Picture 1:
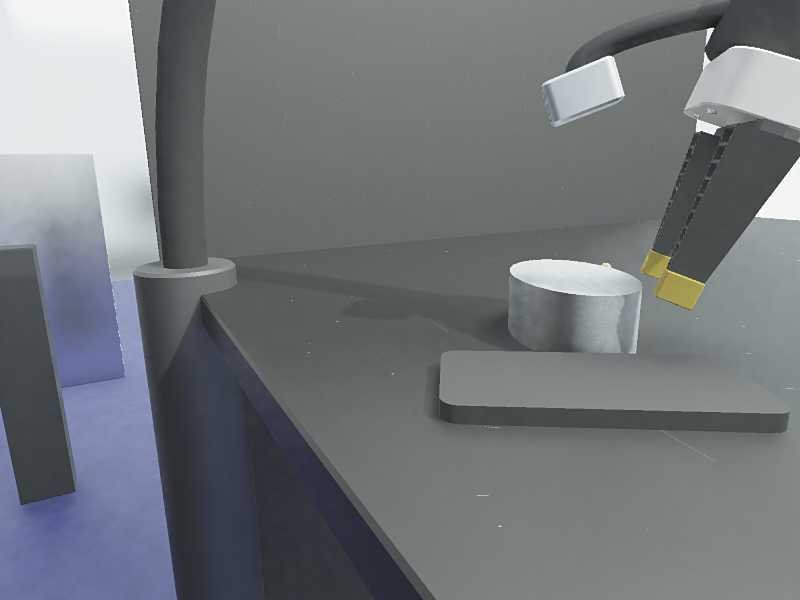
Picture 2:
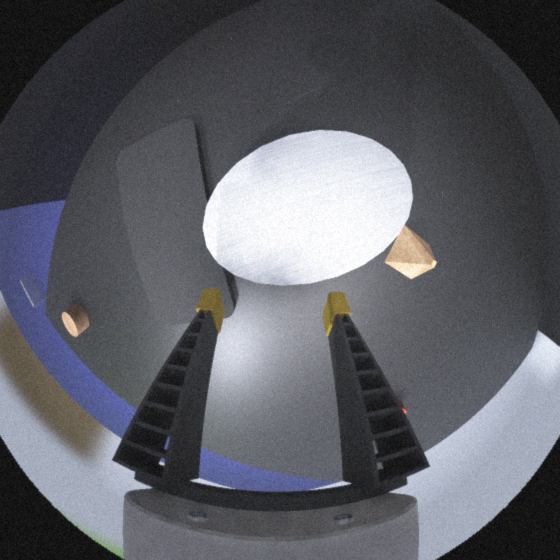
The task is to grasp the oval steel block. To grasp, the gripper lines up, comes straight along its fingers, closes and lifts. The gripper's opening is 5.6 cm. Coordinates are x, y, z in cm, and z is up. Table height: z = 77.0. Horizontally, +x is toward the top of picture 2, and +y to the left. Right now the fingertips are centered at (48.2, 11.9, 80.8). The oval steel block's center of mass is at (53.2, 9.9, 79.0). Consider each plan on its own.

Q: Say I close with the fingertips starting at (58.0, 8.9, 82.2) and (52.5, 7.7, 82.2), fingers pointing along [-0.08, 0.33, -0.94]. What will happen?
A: The fingers miss it, and close on air.

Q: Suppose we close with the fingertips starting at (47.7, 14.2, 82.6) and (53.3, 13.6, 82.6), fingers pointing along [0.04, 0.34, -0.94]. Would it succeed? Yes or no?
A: No

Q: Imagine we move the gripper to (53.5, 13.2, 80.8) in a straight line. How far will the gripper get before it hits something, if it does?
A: About 1.2 cm

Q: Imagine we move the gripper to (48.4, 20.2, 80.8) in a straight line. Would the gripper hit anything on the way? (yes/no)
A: no

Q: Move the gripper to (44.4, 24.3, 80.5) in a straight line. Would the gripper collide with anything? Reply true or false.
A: false
